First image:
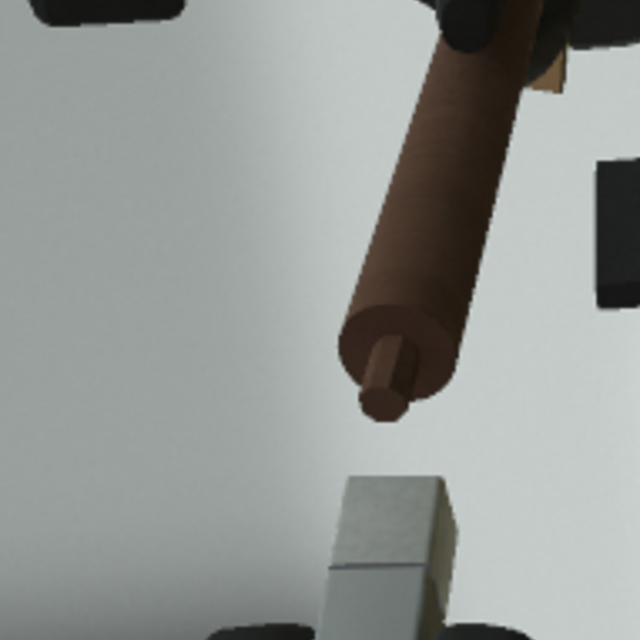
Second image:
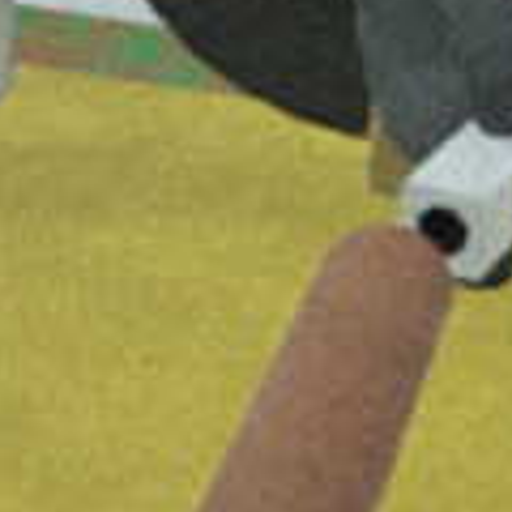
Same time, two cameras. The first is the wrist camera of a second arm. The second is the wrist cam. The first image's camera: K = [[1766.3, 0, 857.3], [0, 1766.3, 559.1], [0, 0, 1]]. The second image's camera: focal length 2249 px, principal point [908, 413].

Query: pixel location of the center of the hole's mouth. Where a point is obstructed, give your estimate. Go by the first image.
[403, 506]
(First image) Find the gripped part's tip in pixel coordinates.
[382, 405]
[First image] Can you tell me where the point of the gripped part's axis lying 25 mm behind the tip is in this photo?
[431, 235]
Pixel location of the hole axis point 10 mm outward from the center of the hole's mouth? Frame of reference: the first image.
[420, 405]
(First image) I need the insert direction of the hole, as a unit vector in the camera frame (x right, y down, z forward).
[0.03, 0.79, -0.61]
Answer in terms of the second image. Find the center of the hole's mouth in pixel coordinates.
[442, 231]
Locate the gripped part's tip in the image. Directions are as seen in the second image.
[404, 247]
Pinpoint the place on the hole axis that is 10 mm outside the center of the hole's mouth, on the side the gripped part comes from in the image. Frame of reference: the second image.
[395, 278]
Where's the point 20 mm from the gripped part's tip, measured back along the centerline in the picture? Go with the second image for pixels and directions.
[352, 366]
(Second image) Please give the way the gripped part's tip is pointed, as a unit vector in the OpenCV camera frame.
[-0.03, -0.46, 0.89]
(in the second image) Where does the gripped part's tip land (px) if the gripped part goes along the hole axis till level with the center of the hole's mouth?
[454, 197]
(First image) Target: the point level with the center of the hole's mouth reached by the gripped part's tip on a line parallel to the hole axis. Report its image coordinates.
[362, 513]
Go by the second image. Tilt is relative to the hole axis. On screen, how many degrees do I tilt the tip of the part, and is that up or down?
1.7°, down
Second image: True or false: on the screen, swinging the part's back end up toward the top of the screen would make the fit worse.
False
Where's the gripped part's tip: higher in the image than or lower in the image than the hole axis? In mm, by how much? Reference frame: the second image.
2.9 mm higher
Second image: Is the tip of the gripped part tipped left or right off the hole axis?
left
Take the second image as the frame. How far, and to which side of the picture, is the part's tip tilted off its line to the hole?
11.1° to the left
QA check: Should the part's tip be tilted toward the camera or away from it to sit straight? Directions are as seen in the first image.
The tip should be tilted 10.9° away from the camera.
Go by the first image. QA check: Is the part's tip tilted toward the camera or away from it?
The tip is tilted 10.9° toward the camera.
